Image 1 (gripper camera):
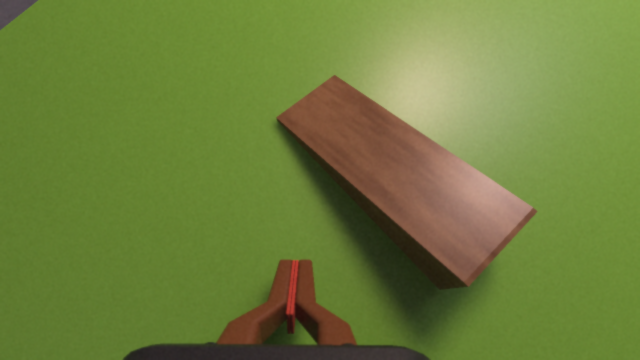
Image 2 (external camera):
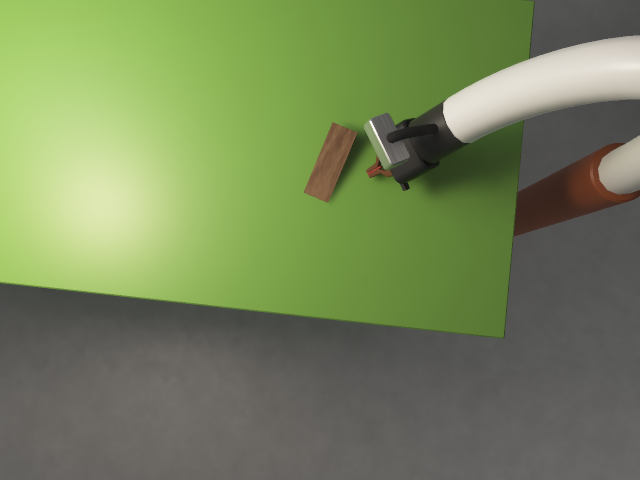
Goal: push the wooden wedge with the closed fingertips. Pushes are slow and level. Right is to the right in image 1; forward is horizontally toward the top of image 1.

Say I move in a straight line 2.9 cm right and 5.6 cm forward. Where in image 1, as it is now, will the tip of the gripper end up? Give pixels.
(360, 146)

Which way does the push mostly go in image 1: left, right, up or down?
up

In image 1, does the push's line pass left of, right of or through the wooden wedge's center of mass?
Left of it

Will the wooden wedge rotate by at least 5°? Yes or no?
Yes
